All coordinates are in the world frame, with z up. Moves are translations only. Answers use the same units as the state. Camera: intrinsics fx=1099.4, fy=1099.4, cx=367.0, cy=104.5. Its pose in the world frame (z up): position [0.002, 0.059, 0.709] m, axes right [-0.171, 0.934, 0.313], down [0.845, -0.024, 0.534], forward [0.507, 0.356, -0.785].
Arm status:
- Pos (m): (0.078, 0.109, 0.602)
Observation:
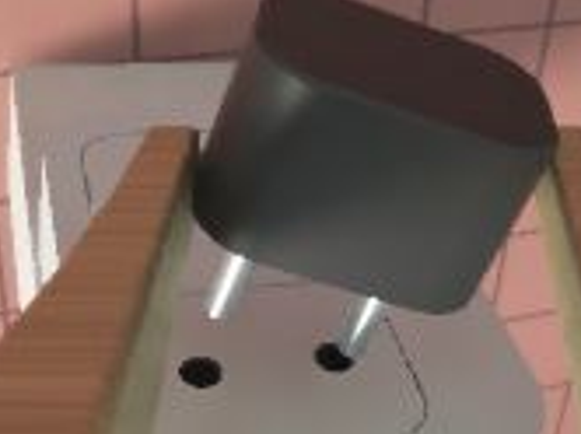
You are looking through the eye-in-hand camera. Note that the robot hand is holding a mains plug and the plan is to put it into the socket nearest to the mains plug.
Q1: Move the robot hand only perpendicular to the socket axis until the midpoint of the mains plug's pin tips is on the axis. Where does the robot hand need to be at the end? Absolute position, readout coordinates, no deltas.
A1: (0.078, 0.107, 0.603)
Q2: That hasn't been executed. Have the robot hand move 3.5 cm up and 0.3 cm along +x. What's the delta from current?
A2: (0.003, 0.000, 0.035)
